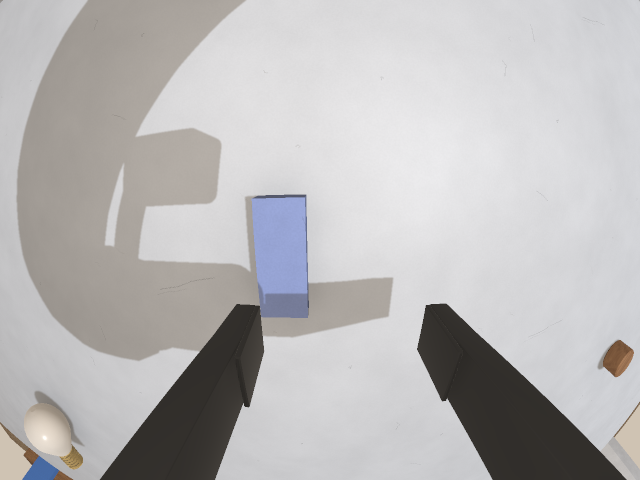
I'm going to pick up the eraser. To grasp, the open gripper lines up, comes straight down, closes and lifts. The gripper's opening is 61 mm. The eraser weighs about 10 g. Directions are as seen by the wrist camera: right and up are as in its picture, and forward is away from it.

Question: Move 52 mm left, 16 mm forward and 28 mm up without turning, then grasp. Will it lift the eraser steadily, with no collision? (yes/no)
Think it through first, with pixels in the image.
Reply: Open fingertips: (160, 252) and (288, 255)
Their height above the table: 8 mm
Way in: a finger hits the eraser at (290, 234).
Answer: no

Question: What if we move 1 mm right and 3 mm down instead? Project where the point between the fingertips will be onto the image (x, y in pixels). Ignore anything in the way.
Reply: (346, 338)
